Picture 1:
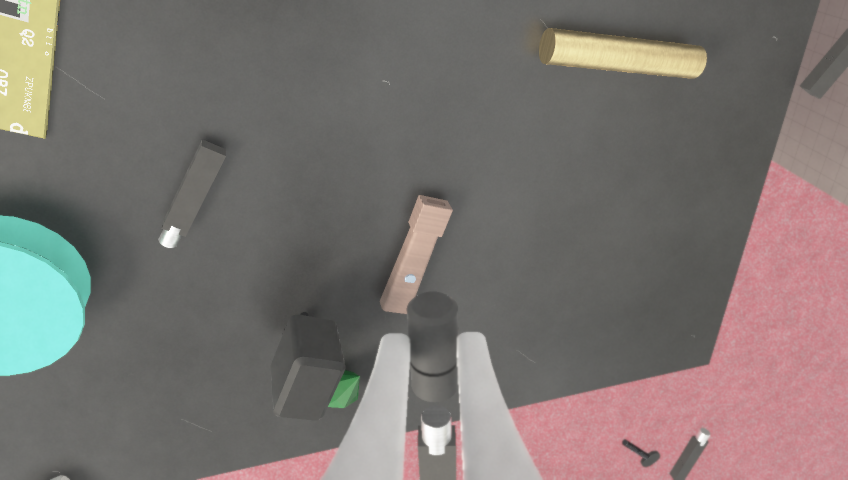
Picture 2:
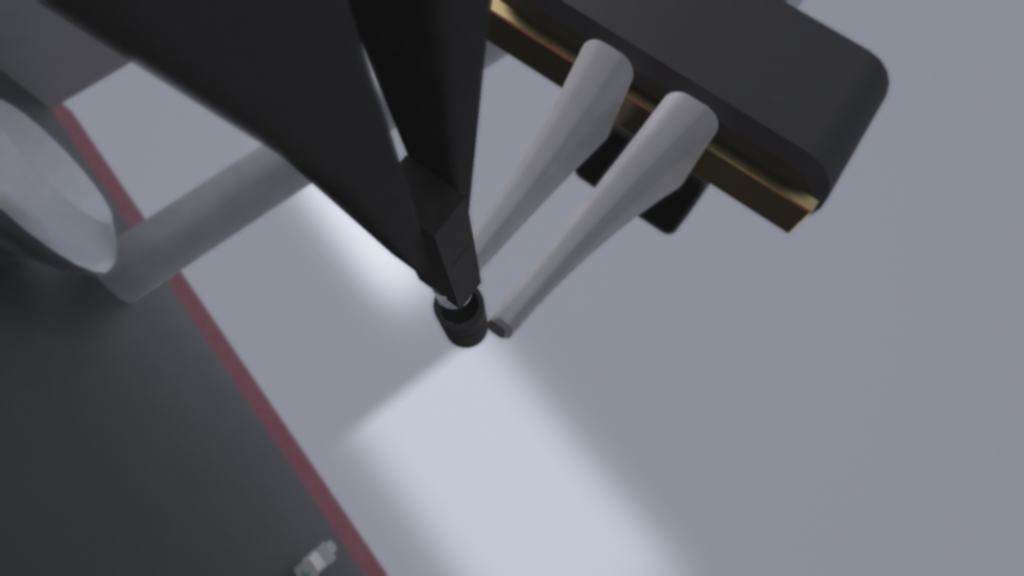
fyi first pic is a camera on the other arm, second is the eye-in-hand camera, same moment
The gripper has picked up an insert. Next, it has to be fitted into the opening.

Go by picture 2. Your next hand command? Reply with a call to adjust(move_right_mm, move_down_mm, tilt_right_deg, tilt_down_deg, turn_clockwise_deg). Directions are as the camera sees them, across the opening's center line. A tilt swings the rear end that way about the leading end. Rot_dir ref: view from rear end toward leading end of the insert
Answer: adjust(0.0, 0.0, 0, 0, 0)
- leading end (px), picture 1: (436, 416)
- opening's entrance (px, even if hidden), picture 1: (434, 383)
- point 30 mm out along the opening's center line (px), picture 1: (437, 457)
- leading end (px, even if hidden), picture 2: (453, 291)
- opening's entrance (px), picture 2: (458, 304)
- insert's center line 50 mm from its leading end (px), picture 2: (420, 197)
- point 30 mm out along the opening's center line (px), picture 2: (445, 267)
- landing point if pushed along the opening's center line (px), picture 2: (458, 304)
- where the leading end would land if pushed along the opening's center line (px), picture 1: (434, 383)
